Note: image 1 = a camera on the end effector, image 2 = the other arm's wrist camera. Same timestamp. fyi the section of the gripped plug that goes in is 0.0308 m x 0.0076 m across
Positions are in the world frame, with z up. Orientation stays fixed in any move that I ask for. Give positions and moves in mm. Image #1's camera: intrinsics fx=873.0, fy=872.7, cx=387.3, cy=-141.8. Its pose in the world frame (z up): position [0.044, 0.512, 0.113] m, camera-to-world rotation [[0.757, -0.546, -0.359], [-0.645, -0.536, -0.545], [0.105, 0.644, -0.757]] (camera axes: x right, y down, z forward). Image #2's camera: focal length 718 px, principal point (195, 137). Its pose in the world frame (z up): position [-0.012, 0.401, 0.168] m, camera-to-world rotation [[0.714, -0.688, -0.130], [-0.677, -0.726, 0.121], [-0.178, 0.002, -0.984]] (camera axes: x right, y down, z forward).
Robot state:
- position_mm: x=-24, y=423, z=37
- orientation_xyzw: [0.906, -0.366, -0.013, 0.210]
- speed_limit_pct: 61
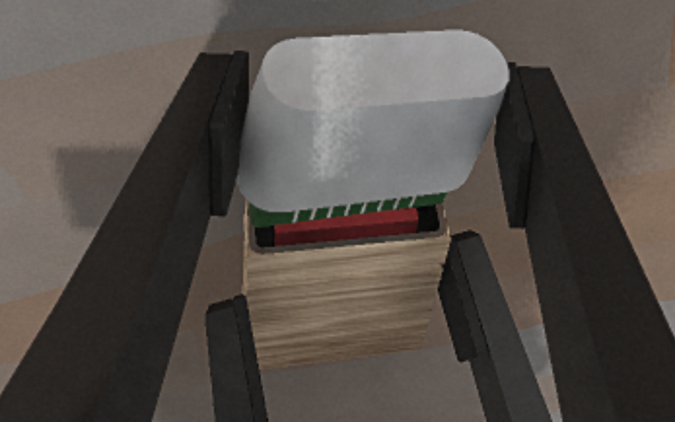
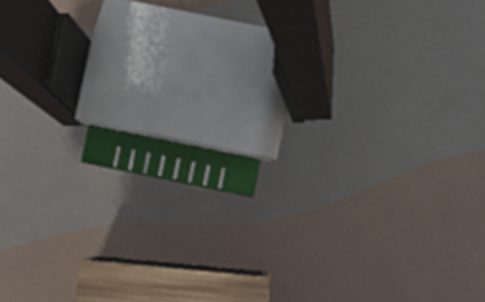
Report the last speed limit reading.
61%
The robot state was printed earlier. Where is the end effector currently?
x=-24, y=423, z=37
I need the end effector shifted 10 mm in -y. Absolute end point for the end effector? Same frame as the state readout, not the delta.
x=-24, y=413, z=37
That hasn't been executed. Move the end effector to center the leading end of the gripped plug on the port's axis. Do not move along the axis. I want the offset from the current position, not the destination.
x=1, y=-2, z=-6
